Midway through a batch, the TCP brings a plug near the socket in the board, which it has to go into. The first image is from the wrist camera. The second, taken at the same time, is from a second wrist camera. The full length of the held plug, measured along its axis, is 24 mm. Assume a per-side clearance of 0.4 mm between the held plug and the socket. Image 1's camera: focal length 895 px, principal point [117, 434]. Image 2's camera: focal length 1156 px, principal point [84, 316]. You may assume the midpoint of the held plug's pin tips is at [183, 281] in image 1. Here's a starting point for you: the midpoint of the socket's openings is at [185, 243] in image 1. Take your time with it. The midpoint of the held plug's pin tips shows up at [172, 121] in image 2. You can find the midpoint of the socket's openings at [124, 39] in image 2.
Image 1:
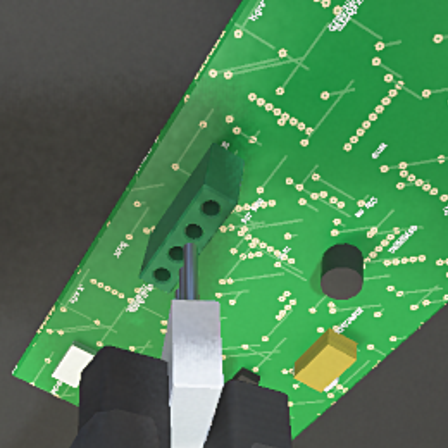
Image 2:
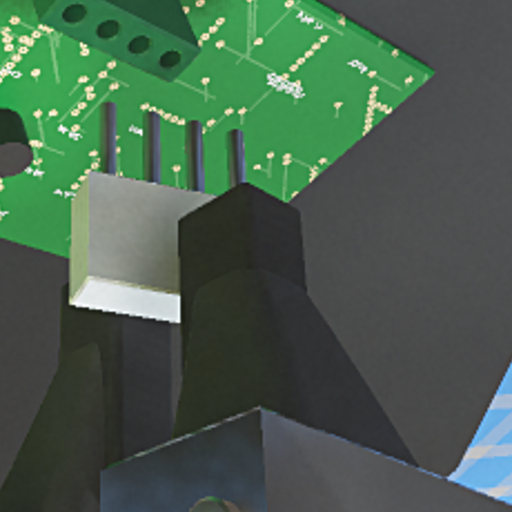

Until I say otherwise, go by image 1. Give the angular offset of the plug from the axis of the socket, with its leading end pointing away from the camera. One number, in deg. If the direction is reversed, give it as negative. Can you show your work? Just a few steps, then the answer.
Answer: Leading end at [183, 281]
20 mm back along its center line: [186, 402]
If it were straight, that would be at [162, 379]
The difference has a component of 21.7 px away from the camera
At about 5.23 px/mm, that's 21.7 / 5.23 = 4.1 mm
Its back end leans asin(4.1 / 20) = 12° that way, so its leading end points towards the camera
Answer: -12
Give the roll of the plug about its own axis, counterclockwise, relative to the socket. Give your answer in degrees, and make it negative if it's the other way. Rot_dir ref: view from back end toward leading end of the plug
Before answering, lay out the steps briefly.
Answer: Across its leading end, its midline runs from [176, 281] to [190, 281]
Matched to the socket, that would run from [177, 279] to [189, 283]
So it's rolled about 22° counterclockwise
Answer: 22
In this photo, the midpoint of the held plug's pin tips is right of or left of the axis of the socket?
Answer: Right
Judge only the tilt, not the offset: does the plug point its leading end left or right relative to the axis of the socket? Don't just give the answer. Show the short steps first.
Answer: Leading end at [183, 281]
20 mm back along its center line: [186, 402]
If it were straight, that would be at [162, 379]
The difference has a component of 29.7 px right
At about 7.59 px/mm, that's 29.7 / 7.59 = 3.9 mm
Its back end leans asin(3.9 / 20) = 11° that way, so its leading end points left
Answer: Left
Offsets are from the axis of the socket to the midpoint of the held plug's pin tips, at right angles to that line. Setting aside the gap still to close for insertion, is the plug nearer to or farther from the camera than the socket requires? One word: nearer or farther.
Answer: nearer
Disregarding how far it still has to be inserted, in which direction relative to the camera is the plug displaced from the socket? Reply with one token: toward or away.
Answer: toward
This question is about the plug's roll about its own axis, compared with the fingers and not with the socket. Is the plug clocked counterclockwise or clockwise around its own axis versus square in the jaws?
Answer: Counterclockwise
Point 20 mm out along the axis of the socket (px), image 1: [165, 329]
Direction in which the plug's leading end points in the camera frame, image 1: [0.01, -0.89, 0.46]
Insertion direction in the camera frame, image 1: [0.19, -0.74, 0.64]
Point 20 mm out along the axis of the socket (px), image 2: [174, 164]
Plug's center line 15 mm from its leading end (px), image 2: [175, 235]
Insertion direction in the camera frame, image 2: [-0.25, -0.80, 0.54]
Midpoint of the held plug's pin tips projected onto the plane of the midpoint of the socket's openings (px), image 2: [142, 47]
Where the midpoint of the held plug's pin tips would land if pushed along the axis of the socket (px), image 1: [194, 231]
